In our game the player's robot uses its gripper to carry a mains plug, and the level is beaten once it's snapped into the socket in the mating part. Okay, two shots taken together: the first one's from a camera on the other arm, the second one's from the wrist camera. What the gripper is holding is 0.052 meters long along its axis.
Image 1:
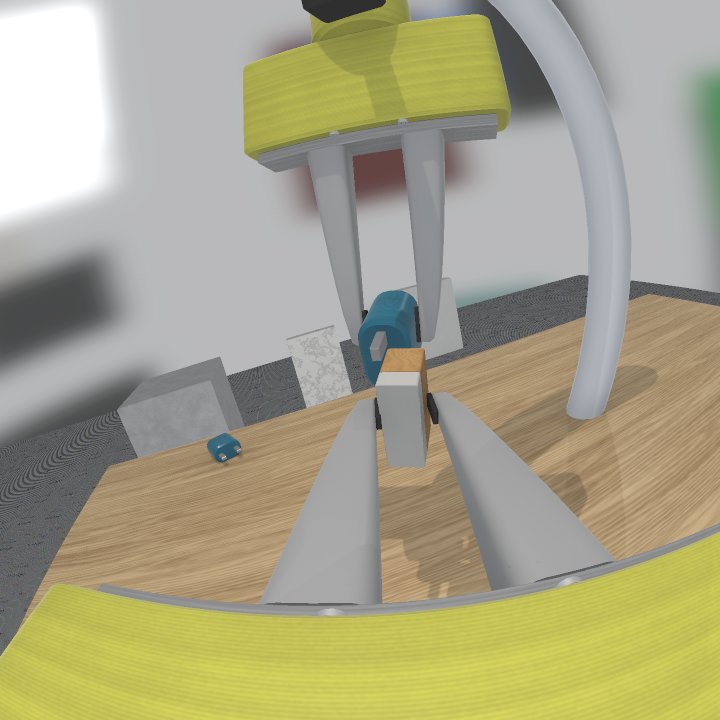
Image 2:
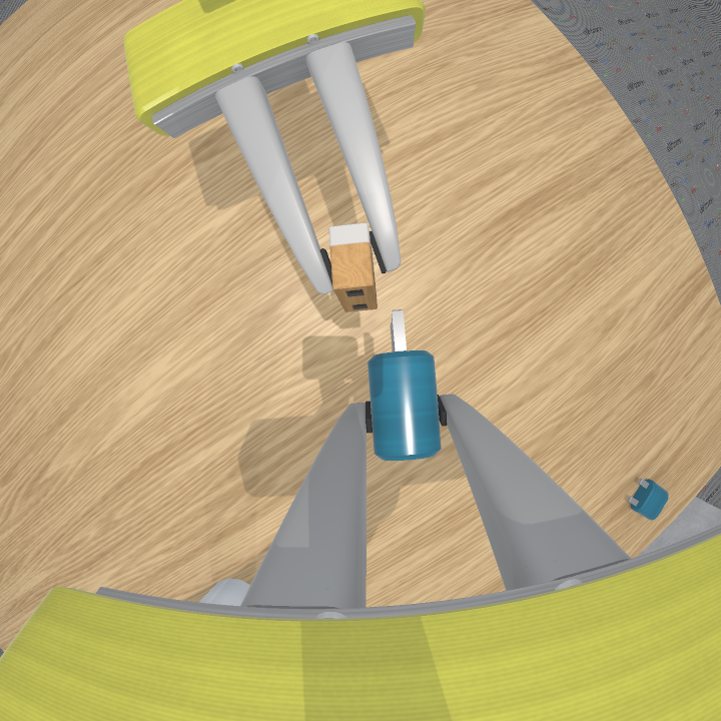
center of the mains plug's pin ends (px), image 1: (379,377)
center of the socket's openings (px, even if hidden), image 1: (410,390)
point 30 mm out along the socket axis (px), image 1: (418,351)
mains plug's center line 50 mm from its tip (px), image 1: (397,324)
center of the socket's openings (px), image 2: (357,300)
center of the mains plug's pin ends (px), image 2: (395,317)
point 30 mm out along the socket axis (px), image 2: (364,377)
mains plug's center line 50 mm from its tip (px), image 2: (406,448)
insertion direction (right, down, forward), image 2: [-0.08, -0.99, 0.10]
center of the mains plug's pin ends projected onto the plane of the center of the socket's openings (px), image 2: (393,296)
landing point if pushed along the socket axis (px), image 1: (375,389)

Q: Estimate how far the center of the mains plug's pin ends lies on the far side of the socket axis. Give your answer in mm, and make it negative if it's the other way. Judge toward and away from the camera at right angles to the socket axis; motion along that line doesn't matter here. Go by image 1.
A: 4.1

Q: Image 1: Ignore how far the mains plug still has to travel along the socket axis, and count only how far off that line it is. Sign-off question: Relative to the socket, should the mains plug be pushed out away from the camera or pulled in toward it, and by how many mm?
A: In toward the camera, 4.1 mm

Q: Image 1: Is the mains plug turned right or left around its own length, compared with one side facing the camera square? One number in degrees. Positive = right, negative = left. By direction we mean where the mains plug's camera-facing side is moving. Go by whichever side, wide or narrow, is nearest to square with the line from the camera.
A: -24.7

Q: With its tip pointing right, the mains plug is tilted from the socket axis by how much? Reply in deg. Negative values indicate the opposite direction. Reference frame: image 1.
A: -0.3

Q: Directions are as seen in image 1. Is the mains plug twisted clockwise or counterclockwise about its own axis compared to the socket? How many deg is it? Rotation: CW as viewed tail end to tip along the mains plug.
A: clockwise, 1.4°

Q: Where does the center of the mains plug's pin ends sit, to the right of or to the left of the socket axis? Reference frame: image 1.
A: left

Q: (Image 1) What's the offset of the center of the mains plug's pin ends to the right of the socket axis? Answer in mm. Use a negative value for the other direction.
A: -13.5
